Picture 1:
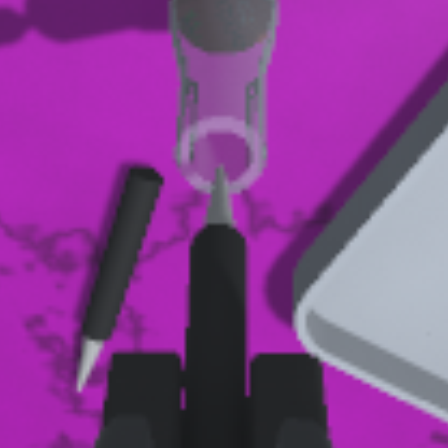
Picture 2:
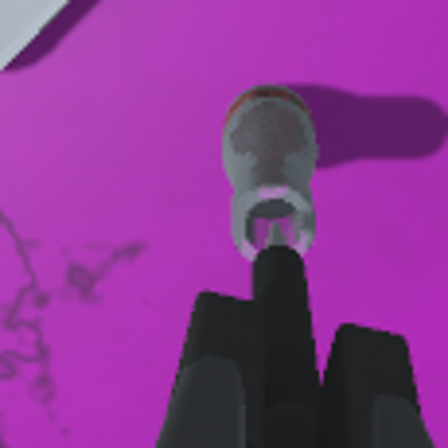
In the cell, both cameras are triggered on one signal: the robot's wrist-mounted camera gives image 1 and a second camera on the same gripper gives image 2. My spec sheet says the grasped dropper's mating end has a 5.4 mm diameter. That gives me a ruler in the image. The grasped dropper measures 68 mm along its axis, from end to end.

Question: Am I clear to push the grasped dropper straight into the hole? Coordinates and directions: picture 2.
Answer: Yes. It's lined up and straight, so push it straight in.
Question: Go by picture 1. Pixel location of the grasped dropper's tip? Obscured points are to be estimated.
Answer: (220, 167)
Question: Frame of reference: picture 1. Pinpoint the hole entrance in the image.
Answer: (220, 157)
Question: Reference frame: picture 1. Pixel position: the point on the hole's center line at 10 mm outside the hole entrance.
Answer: (219, 193)
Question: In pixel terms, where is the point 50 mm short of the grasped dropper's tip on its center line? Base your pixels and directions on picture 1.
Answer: (215, 385)
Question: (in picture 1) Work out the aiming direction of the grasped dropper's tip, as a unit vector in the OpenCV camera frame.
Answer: [0.02, -0.65, 0.76]
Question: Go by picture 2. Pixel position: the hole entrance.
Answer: (273, 227)
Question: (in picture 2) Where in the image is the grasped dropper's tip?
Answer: (275, 223)
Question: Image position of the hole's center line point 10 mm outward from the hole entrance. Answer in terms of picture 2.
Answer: (275, 248)
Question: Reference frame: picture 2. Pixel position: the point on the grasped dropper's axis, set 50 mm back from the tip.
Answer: (283, 362)
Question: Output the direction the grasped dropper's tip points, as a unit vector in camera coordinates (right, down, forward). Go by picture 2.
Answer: [-0.03, -0.11, 0.99]
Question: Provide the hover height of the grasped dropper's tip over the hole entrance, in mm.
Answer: 1.3 mm
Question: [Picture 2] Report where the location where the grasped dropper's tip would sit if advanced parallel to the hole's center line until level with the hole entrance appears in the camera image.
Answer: (275, 221)
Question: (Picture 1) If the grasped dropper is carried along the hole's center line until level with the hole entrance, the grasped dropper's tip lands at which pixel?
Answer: (220, 163)
